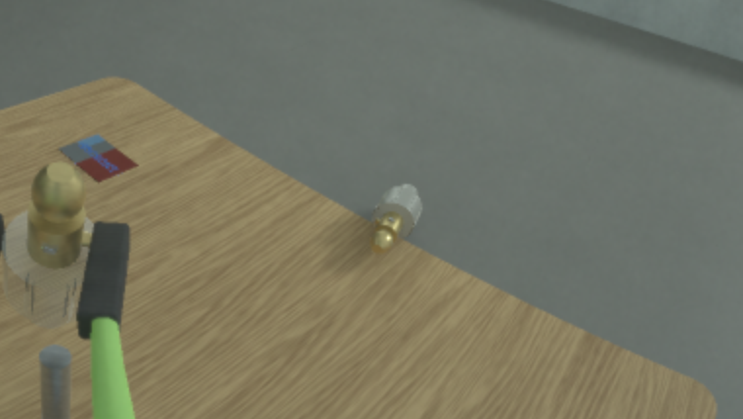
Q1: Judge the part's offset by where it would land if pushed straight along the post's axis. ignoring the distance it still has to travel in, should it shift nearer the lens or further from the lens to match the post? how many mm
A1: nearer the lens, 6.3 mm

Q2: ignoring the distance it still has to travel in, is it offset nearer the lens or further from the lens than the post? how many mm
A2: further from the lens, 6.3 mm

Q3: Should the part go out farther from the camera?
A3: No

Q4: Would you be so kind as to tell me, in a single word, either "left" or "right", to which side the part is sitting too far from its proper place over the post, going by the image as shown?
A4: left

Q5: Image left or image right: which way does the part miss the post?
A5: Image left

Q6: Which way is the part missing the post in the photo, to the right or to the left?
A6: It's missing it to the left.

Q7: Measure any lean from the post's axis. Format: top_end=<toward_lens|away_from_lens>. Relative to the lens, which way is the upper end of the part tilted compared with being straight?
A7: top_end=toward_lens

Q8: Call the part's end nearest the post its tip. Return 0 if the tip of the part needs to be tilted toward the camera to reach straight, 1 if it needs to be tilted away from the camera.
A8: 0

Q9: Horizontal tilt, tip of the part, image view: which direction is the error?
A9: Left

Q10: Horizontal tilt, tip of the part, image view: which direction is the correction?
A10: Right
